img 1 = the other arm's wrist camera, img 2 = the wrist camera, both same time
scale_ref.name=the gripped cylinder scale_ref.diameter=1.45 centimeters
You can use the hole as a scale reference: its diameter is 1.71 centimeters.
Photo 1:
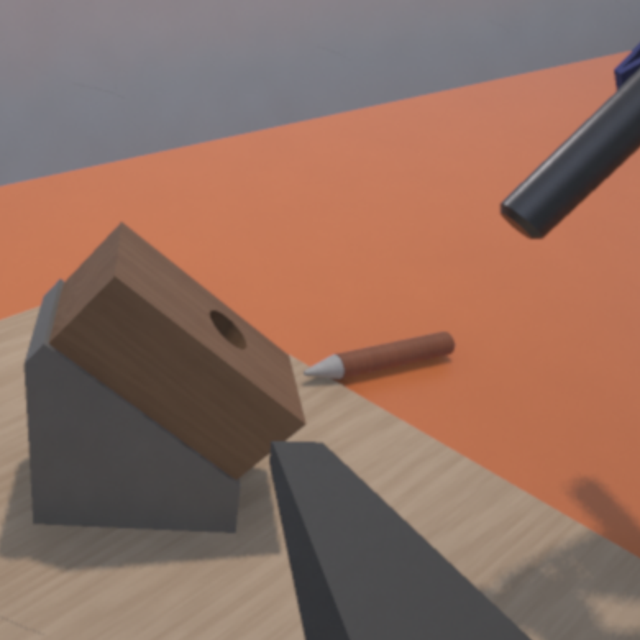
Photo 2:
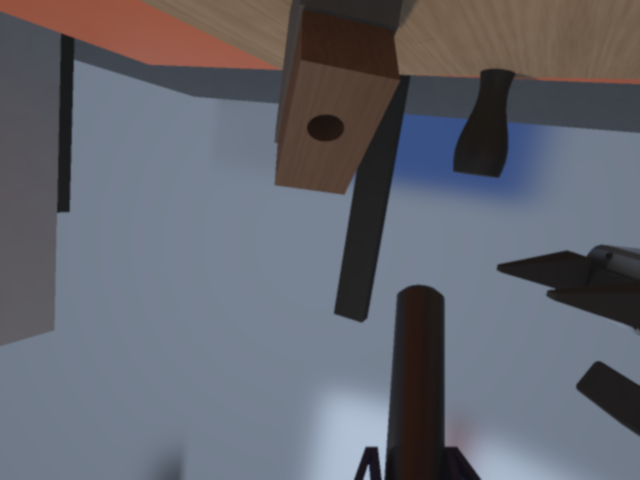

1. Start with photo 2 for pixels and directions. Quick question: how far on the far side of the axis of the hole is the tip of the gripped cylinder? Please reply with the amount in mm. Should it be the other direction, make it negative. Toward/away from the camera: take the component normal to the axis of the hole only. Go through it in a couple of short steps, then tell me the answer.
Photo 2: leading end at (420, 292), hole at (325, 128)
Photo 1: leading end at (515, 226), hole at (228, 329)
Let g be the gap along the axis, d the offset away from photo 2's camera, and s the offset to the right in photo 2
s ≈ 31.0 mm
In photo 2 it looks 49.3 mm out along the axis: 0.71 g + 0.7 d - 0.08 s = 49.3
In photo 1 it looks 76.8 mm out along the axis: 0.94 g - 0.24 d - 0.23 s = 76.8
Solving: g = 85.9 mm, d = -13.2 mm
Final answer: -13.2

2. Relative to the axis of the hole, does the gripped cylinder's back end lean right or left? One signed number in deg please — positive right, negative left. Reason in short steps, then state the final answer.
Leading end at (420, 292)
30 mm back along its center line: (417, 392)
If it were straight, that would be at (433, 395)
The difference has a component of 17.1 px left
At about 3.74 px/mm, that's 17.1 / 3.74 = 4.6 mm
Its back end leans asin(4.6 / 30) = 9° that way, so its leading end points right
Final answer: -9

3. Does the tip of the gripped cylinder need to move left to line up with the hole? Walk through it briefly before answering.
Leading end at (420, 292), hole at (325, 128)
Gap along the axis ≈ 85.8 mm
Pushed straight in, it lands at (395, 98)
Its miss has a component of 71.7 px right
Scale that way ≈ 2.32 px/mm
Offset = 71.7 / 2.32 = 30.9 mm
Final answer: yes

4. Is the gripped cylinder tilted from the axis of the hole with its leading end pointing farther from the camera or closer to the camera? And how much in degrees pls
5° farther
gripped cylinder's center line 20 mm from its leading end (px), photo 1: (573, 171)
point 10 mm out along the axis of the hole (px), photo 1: (249, 310)
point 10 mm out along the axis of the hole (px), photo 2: (325, 145)
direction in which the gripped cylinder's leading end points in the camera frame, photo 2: [0.16, -0.84, 0.52]
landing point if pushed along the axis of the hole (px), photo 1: (287, 412)

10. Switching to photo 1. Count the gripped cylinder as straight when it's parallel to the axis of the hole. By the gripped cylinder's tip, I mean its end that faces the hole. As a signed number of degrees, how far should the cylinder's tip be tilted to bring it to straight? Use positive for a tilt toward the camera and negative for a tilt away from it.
-9°

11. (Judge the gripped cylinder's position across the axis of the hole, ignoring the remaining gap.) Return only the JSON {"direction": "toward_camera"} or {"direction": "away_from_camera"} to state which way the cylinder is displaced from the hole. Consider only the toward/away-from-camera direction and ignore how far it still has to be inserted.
{"direction": "toward_camera"}

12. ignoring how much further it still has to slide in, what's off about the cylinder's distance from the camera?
it's too close
